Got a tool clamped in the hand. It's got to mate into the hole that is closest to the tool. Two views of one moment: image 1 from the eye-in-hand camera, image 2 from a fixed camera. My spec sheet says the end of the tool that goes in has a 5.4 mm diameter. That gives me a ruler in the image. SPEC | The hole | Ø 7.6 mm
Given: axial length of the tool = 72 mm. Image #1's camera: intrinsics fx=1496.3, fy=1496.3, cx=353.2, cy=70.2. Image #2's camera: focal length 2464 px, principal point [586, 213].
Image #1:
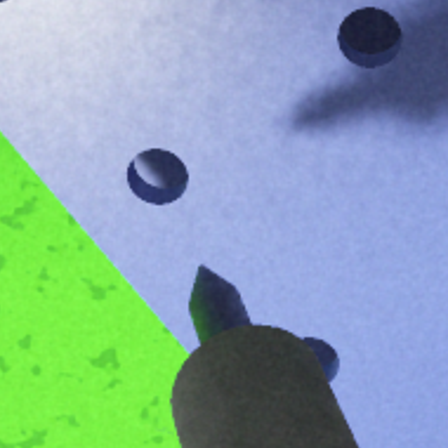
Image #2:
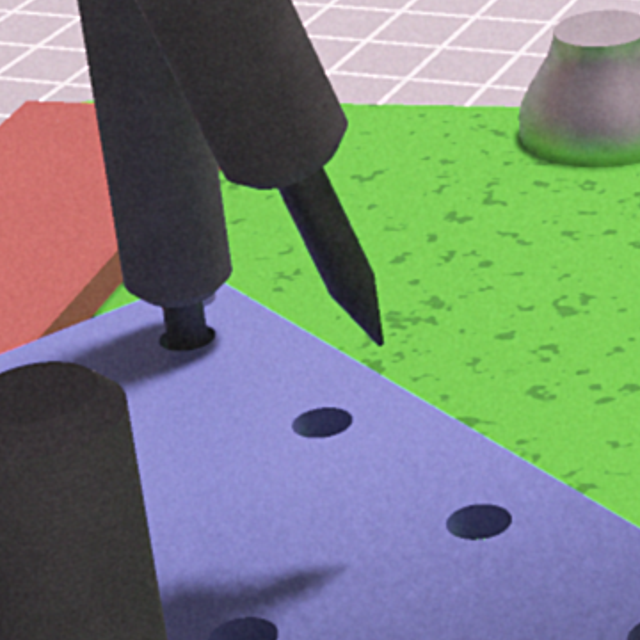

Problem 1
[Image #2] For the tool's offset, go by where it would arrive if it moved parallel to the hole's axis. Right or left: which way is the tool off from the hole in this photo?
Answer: It's off to the left.
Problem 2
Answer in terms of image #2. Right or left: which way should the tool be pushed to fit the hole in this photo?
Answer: It should be pushed to the right.
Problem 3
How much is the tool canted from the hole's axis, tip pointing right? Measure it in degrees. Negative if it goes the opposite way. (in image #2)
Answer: +17
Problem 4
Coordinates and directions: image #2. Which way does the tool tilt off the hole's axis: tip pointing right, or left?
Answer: Right
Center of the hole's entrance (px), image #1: [157, 176]
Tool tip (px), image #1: [201, 268]
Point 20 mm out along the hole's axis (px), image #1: [128, 254]
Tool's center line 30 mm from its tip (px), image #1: [257, 420]
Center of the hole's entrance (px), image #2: [478, 521]
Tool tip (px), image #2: [381, 344]
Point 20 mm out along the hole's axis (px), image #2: [463, 367]
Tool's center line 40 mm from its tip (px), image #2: [227, 27]
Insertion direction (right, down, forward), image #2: [0.06, 0.90, 0.43]
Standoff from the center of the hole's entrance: 24.1 mm
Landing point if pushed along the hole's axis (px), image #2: [402, 532]
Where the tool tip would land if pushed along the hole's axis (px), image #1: [228, 172]
